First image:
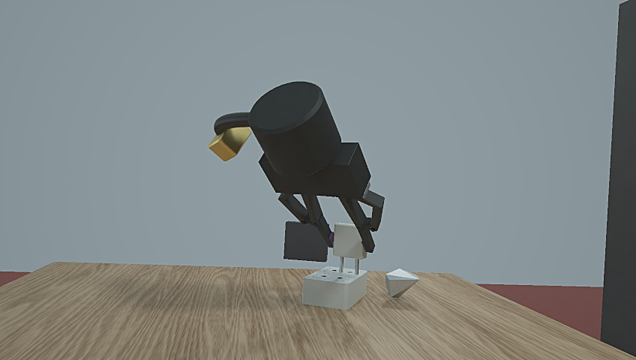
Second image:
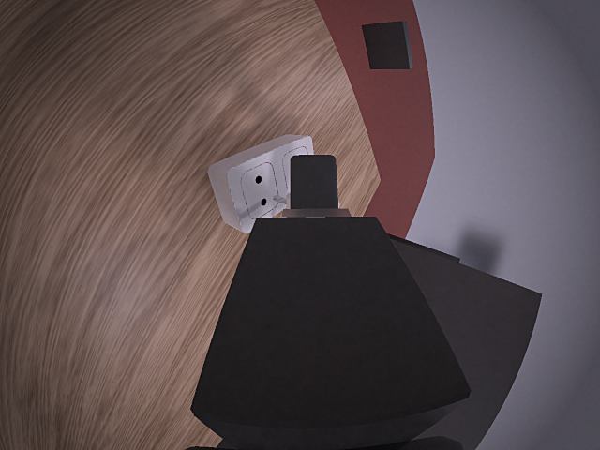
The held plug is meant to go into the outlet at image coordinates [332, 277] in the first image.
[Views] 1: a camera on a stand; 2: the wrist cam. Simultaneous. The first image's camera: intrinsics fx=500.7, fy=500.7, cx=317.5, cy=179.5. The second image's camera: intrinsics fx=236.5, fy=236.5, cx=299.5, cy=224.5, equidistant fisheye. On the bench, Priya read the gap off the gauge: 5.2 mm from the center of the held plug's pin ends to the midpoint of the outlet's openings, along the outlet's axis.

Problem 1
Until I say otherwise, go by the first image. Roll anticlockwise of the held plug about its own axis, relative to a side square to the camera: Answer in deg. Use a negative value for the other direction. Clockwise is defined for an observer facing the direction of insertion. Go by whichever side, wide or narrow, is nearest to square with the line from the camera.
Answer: -25
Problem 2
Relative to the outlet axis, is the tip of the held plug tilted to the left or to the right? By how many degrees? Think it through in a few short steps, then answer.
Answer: Tip at [348, 273]
50 mm back along its center line: [351, 228]
If it were straight, that would be at [351, 228]
The difference has a component of 0.0 px to the left
At about 0.9 px/mm, that's 0.0 / 0.9 = 0.0 mm
Its back end leans asin(0.0 / 50) = 0° that way
=> 0 degrees
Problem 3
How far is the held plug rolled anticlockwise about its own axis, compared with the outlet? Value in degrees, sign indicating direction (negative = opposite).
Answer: -10
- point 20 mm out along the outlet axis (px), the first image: [333, 259]
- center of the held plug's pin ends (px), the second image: [275, 209]
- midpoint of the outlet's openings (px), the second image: [261, 191]
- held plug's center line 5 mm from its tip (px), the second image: [279, 210]
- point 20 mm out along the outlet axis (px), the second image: [279, 196]
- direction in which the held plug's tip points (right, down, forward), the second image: [-0.75, -0.28, 0.60]
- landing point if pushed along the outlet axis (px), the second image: [271, 207]
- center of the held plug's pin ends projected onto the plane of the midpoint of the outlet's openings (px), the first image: [348, 278]
